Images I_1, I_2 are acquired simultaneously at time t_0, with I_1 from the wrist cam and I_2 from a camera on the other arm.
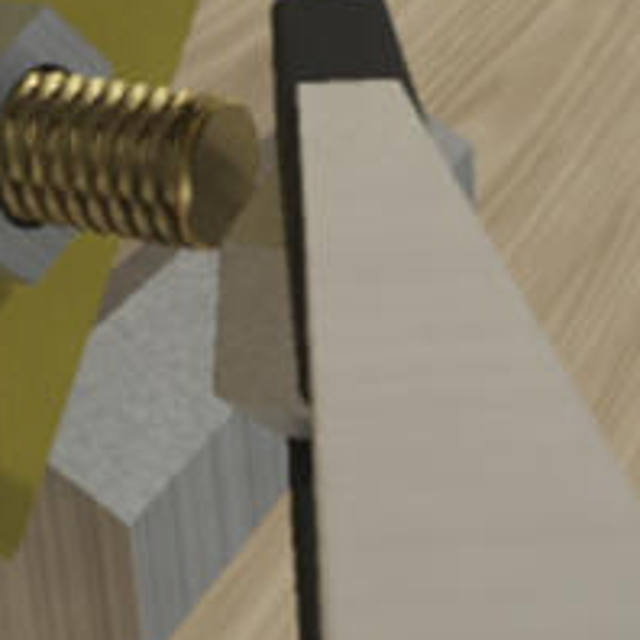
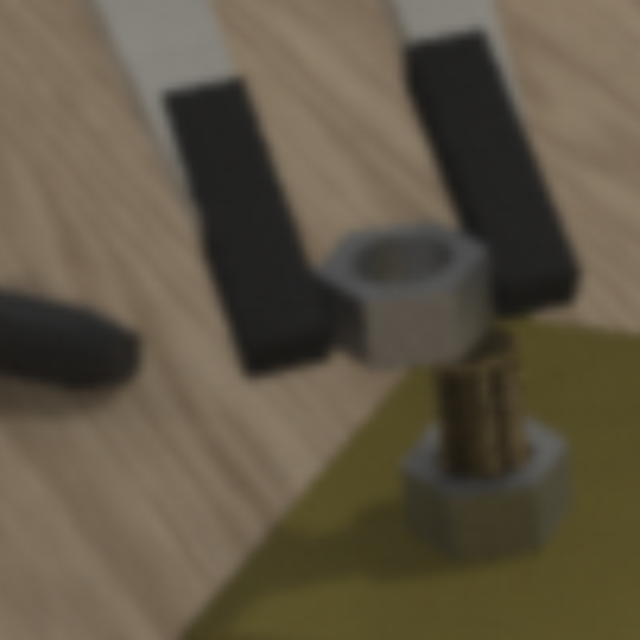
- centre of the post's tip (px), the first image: [225, 175]
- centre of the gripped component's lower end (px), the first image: [278, 287]
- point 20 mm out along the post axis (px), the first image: [536, 225]
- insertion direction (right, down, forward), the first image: [-0.89, -0.10, 0.44]
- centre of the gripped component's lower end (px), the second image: [408, 331]
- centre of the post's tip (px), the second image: [473, 343]
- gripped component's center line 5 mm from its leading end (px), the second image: [404, 289]
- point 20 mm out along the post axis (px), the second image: [456, 175]
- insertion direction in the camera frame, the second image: [0.02, 0.87, 0.48]
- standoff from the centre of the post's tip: 3.3 mm
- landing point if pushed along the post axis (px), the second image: [411, 358]
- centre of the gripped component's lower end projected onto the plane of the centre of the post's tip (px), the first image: [230, 278]

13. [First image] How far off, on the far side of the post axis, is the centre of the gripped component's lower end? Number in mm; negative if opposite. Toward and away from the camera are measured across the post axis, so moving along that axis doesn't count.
+3.1

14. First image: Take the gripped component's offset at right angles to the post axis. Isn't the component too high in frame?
No
